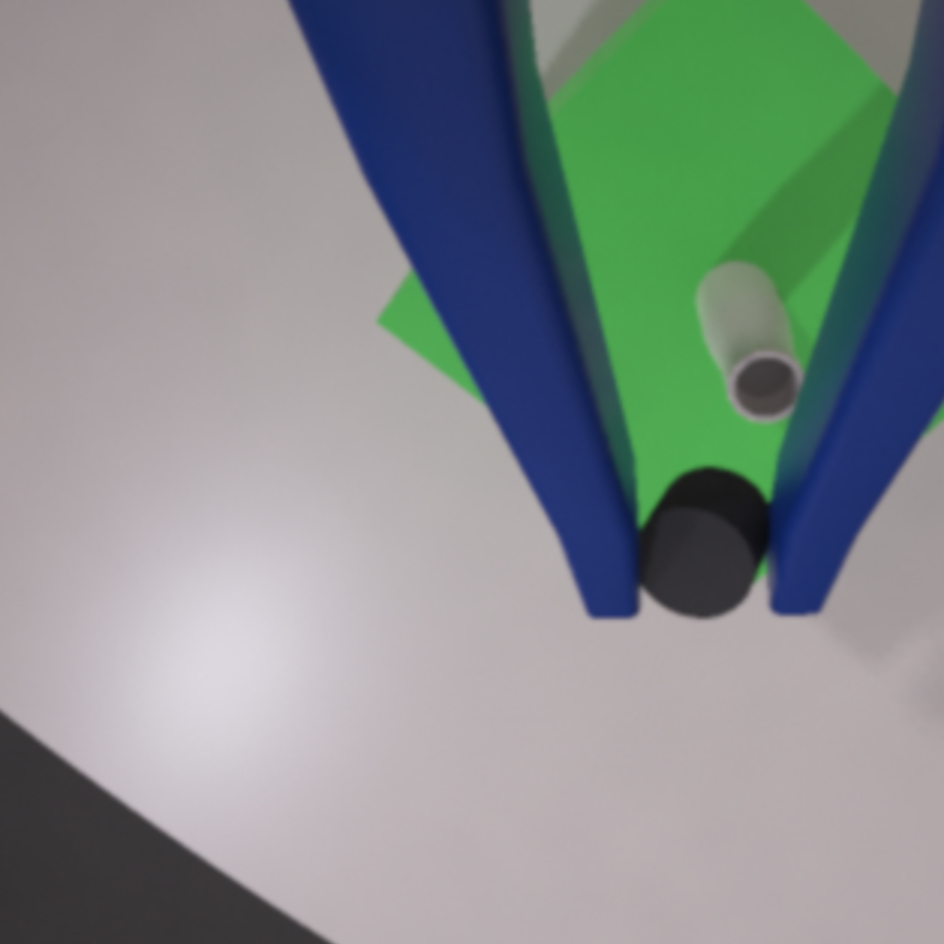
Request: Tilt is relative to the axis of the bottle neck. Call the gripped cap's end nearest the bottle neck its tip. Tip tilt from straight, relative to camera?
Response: 5° away from the camera.
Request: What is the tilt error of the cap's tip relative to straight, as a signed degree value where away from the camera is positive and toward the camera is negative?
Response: +5°
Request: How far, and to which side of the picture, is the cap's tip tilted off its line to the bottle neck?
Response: 18° to the right
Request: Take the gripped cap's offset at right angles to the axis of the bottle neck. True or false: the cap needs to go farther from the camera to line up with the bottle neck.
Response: False
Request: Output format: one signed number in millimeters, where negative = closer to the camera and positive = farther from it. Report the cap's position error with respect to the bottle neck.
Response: 6.2
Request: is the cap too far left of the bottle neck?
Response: yes
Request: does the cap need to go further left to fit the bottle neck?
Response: no
